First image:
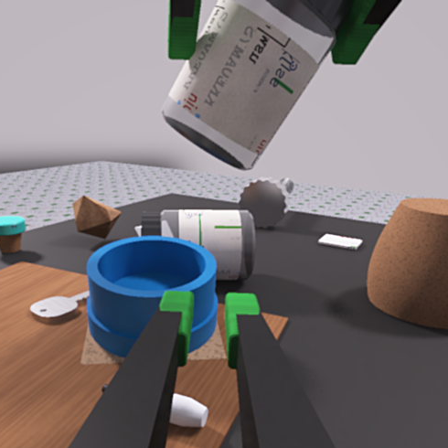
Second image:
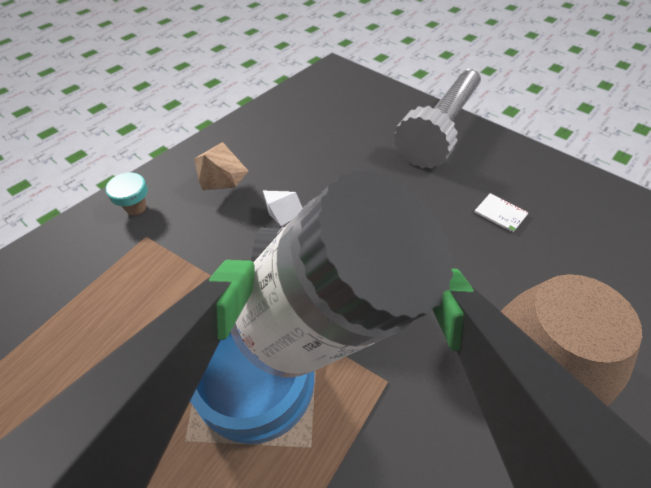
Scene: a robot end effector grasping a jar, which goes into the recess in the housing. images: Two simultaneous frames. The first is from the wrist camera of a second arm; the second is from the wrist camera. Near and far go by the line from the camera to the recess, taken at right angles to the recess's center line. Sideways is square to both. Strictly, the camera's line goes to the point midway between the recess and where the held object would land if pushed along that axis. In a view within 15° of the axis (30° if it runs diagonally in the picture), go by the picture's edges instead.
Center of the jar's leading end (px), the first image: (205, 143)
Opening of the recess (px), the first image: (152, 262)
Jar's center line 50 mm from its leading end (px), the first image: (272, 30)
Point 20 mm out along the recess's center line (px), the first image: (151, 225)
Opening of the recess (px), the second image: (245, 362)
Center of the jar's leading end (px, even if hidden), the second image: (283, 318)
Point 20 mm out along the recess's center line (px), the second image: (238, 350)
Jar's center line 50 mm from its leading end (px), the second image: (348, 270)
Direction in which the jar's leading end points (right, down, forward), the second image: [-0.47, 0.43, 0.77]
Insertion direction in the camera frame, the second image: [0.02, 0.52, 0.86]
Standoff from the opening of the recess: 57.9 mm
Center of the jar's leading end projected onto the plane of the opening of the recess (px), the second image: (293, 361)
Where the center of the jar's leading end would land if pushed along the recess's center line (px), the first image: (200, 259)

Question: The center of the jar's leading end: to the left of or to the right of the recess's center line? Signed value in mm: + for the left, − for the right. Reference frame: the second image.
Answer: -22.4

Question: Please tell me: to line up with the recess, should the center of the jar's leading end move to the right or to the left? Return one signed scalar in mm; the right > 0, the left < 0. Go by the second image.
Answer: -22.4

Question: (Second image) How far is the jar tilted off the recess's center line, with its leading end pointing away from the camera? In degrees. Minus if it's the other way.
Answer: 15

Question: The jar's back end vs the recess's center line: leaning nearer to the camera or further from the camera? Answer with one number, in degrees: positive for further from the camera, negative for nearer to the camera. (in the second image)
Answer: -15

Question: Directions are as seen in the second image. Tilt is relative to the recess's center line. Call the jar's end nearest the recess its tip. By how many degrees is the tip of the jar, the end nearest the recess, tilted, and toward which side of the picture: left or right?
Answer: 26° to the left

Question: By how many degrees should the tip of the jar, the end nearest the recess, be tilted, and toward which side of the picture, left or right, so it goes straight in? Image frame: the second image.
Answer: 26° to the right
